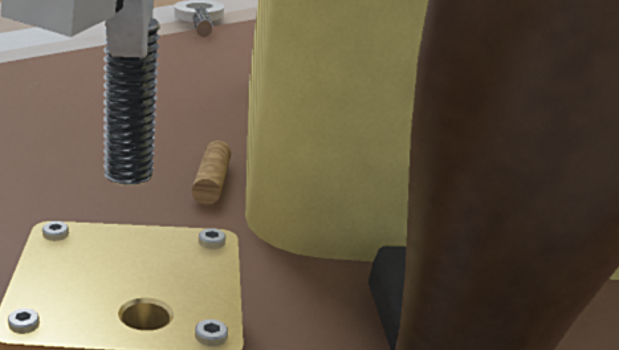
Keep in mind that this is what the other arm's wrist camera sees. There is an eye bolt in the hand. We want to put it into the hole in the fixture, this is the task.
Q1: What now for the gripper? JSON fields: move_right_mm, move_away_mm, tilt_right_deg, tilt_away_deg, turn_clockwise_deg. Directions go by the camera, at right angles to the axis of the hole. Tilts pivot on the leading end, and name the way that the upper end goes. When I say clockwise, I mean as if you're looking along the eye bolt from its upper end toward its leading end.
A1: {"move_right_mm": 3.2, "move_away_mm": 0.4, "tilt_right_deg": -1, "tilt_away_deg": 0, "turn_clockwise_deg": 0}
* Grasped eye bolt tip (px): (128, 175)
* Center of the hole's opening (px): (145, 313)
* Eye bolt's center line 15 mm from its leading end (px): (130, 81)
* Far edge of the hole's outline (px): (145, 299)
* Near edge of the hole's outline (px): (145, 328)
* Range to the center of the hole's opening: 13.1 cm
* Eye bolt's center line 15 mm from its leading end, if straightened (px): (128, 81)
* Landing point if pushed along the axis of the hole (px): (128, 314)
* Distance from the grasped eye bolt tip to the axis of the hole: 3 mm
